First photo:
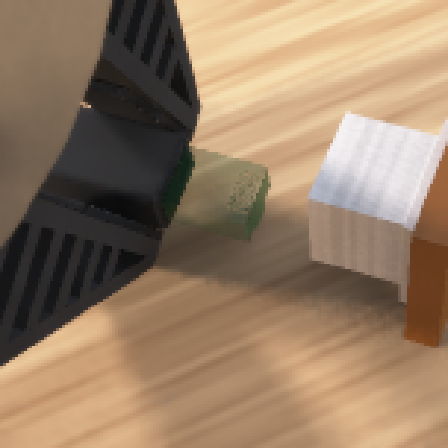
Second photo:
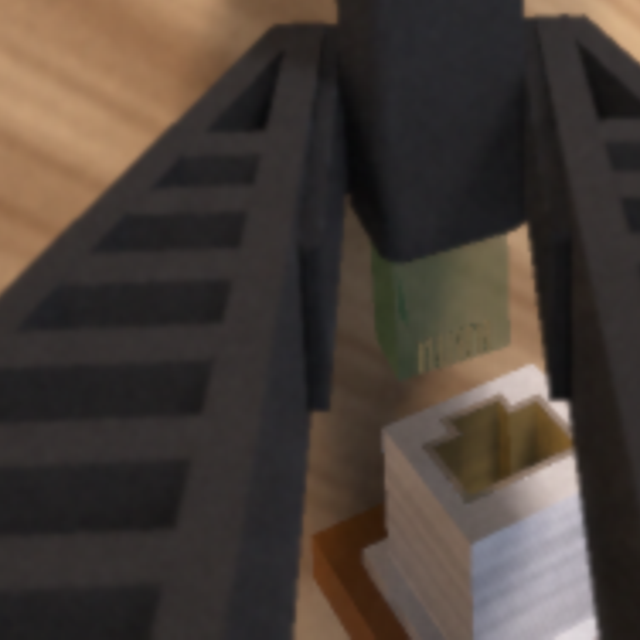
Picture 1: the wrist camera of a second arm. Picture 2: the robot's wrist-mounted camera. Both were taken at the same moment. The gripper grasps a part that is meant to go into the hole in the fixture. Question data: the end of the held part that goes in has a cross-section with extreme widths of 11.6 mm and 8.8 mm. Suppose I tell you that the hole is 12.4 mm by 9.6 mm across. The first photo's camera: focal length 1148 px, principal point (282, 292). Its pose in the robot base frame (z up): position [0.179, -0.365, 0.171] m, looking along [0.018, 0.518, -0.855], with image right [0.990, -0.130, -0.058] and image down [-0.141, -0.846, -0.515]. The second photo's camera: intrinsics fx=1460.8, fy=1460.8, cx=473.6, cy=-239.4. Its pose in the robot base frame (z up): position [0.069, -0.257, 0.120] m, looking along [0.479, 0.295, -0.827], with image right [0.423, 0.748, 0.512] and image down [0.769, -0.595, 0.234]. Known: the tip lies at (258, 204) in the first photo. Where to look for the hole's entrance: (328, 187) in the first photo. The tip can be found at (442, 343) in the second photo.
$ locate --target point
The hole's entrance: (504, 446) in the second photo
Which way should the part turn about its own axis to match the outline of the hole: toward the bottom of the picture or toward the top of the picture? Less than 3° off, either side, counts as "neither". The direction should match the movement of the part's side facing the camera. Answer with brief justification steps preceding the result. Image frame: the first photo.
Across its tip, its midline runs from (246, 234) to (269, 176)
Matched to the hole, that would run from (246, 231) to (270, 178)
So it's rolled about 8° toward the bottom of the picture
Answer: up

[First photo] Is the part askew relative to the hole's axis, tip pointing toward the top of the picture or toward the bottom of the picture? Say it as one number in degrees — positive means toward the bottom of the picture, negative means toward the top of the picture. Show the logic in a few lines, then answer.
Tip at (258, 204)
30 mm back along its center line: (96, 161)
If it were straight, that would be at (99, 160)
The difference has a component of 1.1 px toward the bottom of the picture
At about 5.72 px/mm, that's 1.1 / 5.72 = 0.2 mm
Its tail end leans asin(0.2 / 30) = 0° that way
Answer: 0

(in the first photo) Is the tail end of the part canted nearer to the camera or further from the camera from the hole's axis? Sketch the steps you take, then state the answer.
Tip at (258, 204)
30 mm back along its center line: (96, 161)
If it were straight, that would be at (99, 160)
The difference has a component of 2.5 px nearer to the camera
At about 2.36 px/mm, that's 2.5 / 2.36 = 1.1 mm
Its tail end leans asin(1.1 / 30) = 2° that way, so its tip points further from the camera
Answer: nearer

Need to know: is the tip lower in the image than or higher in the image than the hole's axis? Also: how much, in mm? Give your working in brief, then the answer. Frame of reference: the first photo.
Tip at (258, 204), hole at (328, 187)
Gap along the axis ≈ 11.1 mm
Pushed straight in, it lands at (320, 222)
Its miss has a component of 35.9 px toward the bottom of the picture
Scale that way ≈ 6.01 px/mm
Offset = 35.9 / 6.01 = 6.0 mm
Answer: lower, 6.0 mm

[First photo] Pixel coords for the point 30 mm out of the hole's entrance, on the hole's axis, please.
(163, 142)

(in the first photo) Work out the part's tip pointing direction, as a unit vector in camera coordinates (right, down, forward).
[0.94, 0.27, -0.20]

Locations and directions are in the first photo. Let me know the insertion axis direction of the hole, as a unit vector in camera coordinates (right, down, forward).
[0.93, 0.28, -0.23]

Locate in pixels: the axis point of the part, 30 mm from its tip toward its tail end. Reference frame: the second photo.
(431, 74)

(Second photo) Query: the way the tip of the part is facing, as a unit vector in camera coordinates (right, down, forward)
[0.03, 0.95, 0.32]

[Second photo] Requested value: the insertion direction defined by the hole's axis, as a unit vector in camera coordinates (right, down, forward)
[0.02, 0.96, 0.28]

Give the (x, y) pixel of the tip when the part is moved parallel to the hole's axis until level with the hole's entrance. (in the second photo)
(445, 437)

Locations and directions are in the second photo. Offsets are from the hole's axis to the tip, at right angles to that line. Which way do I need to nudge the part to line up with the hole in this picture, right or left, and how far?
Right, 5.9 mm

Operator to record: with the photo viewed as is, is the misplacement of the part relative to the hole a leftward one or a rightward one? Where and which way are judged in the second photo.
Leftward
